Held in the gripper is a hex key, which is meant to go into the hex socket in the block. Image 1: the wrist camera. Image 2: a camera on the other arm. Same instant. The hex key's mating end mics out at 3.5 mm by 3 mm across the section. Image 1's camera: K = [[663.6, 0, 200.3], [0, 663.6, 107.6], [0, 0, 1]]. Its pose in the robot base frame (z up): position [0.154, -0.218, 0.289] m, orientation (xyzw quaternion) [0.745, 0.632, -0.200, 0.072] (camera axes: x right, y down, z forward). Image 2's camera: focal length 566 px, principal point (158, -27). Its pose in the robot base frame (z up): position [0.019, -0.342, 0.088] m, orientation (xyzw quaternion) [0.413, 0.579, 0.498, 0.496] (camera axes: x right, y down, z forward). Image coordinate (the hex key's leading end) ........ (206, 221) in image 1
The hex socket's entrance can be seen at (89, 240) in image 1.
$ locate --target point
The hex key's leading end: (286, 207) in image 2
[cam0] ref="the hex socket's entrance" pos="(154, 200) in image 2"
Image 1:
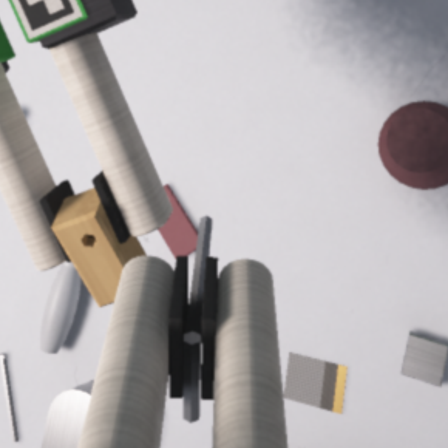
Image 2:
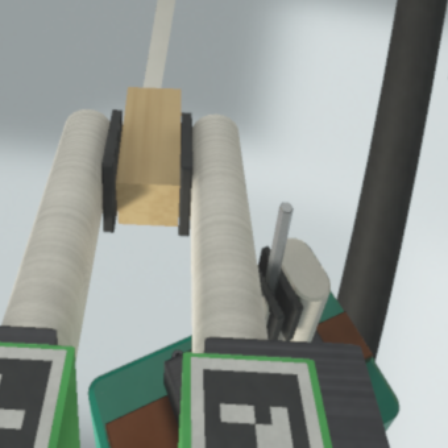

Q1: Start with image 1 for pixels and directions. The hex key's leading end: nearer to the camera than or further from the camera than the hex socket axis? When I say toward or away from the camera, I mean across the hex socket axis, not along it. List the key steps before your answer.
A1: Image 1: tip at (206, 221), hex socket at (89, 240)
Image 2: tip at (286, 207), hex socket at (154, 200)
Let g be the gap along the axis, d the offset away from image 1's camera, and s the offset to the right in image 1
s ≈ 27.5 mm
In image 1 it looks -13.3 mm out along the axis: 0.57 g + 0.81 d - 0.11 s = -13.3
In image 2 it looks 1.3 mm out along the axis: 0.55 g - 0.69 d - 0.46 s = 1.3
Solving: g = 5.0 mm, d = -16.2 mm
Answer: Nearer
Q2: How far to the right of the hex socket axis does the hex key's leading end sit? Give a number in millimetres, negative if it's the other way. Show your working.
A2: Tip at (206, 221), hex socket at (89, 240)
Gap along the axis ≈ 5.1 mm
Pushed straight in, it lands at (207, 210)
Its miss has a component of 108.4 px to the right
Scale that way ≈ 3.94 px/mm
Offset = 108.4 / 3.94 = 27.5 mm
Answer: 27.5
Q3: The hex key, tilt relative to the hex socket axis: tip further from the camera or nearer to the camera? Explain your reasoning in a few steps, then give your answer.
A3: Tip at (206, 221)
30 mm back along its center line: (198, 294)
If it were straight, that would be at (200, 299)
The difference has a component of 4.6 px nearer to the camera
At about 4.1 px/mm, that's 4.6 / 4.1 = 1.1 mm
Its tail end leans asin(1.1 / 30) = 2° that way, so its tip points further from the camera
Answer: Further
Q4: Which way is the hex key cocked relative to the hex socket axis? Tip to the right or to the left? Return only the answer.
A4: Right
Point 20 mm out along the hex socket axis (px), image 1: (71, 289)
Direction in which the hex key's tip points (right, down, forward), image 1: [0.06, -0.33, 0.94]
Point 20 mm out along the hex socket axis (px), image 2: (154, 247)
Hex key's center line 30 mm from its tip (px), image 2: (272, 277)
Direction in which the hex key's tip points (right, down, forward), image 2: [0.01, -0.85, -0.53]
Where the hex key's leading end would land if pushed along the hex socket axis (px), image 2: (289, 194)
